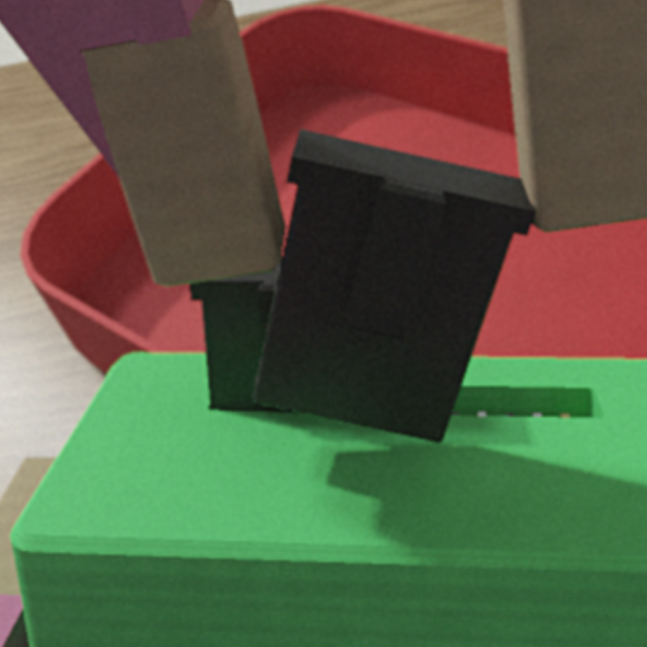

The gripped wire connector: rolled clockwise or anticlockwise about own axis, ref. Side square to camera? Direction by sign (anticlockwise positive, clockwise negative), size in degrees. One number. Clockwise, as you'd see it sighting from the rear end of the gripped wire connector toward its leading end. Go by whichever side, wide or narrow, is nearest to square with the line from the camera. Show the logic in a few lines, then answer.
Across its leading end, its midline runs from (256, 385) to (441, 426)
Square to the camera, that would run from (258, 379) to (441, 432)
So it's rolled about 6° anticlockwise
=> 6
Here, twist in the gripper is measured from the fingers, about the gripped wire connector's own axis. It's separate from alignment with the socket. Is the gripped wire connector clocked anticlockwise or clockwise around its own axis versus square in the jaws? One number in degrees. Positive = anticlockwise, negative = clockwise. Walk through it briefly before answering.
Across its leading end, its midline runs from (256, 385) to (441, 426)
Square in the fingers, that would run from (255, 387) to (441, 423)
So it's rolled about 2° clockwise
=> -2
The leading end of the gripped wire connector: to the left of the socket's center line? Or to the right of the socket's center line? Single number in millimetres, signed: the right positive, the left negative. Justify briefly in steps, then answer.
Leading end at (348, 405), socket at (510, 400)
Gap along the axis ≈ 4.5 mm
Pushed straight in, it lands at (349, 452)
Its miss has a component of 159.5 px to the left
Scale that way ≈ 11.58 px/mm
Offset = 159.5 / 11.58 = 13.8 mm
=> -13.8
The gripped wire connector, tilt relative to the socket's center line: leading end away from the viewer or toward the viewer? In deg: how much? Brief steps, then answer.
If it were straight, the gripped wire connector would be seen about 59° from end-on
It's seen about 52° from end-on
Its rear end leans 59 - 52 = 7° toward the viewer, so its leading end points away from the viewer
=> 7° away
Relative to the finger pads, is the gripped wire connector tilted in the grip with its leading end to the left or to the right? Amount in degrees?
22° left
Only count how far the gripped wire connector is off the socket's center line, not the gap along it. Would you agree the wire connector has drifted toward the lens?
Yes
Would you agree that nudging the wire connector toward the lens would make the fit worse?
Yes
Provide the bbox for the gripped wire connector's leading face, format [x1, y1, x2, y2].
[251, 367, 442, 446]
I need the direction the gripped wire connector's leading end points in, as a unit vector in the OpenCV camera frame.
[-0.20, 0.87, 0.45]
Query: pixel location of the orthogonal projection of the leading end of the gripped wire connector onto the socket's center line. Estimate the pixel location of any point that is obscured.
(512, 357)
